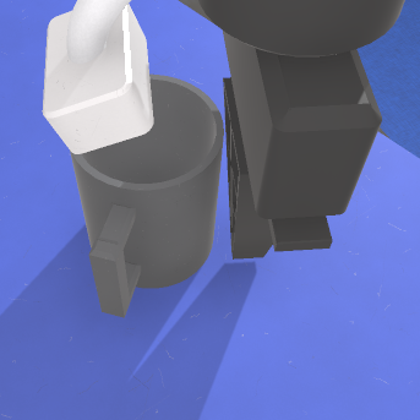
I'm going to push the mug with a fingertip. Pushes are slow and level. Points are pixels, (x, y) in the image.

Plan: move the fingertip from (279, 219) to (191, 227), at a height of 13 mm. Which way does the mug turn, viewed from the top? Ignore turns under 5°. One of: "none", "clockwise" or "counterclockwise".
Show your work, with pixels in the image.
In the image, it goes mostly left.
The center of mass is at (145, 203). Projected to the push's height, it's at (147, 229).
The push's line passes through the center of mass.
Pushing left, through the center of mass, slides it with almost no turn.
Answer: none
